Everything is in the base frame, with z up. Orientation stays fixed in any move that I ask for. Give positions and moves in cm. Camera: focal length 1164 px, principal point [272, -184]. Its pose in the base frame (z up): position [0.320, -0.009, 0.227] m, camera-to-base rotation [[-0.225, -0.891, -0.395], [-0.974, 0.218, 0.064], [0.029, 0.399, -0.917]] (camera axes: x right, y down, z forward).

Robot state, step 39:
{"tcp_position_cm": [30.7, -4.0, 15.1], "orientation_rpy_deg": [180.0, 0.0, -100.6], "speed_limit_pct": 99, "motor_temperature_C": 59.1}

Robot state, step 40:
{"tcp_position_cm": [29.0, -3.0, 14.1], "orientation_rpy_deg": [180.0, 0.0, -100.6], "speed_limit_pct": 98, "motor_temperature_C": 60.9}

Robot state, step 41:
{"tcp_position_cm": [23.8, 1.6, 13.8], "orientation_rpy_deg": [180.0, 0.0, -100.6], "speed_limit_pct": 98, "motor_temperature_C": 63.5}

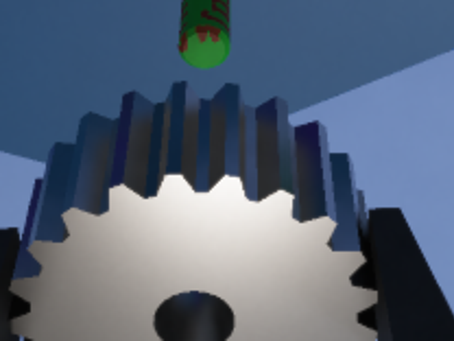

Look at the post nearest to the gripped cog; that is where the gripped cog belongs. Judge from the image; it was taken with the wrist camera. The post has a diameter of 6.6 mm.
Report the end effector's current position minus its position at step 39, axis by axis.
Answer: [-6.9, 5.6, -1.3]
